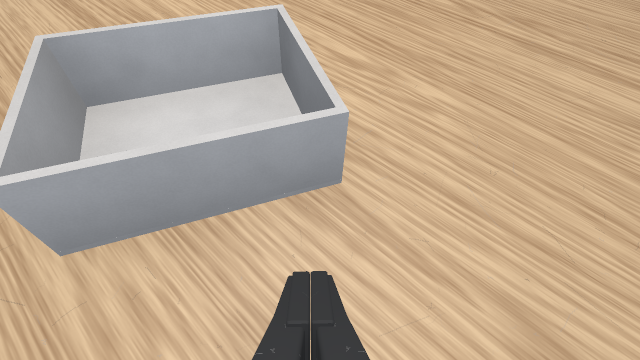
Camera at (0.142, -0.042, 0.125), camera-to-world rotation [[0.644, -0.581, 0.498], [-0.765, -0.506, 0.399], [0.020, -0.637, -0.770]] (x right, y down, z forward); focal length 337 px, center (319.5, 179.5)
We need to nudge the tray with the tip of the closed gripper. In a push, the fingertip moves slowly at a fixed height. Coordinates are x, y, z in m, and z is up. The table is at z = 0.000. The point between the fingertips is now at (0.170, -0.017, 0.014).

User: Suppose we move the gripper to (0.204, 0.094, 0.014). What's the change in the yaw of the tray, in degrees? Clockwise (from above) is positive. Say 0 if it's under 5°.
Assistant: 0
